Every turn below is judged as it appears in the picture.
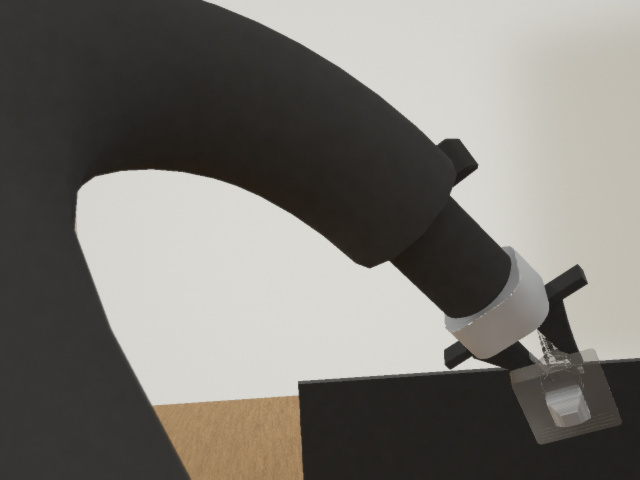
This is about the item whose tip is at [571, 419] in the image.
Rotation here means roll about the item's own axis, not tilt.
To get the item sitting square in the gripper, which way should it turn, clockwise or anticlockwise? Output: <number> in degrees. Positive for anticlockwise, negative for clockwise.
19
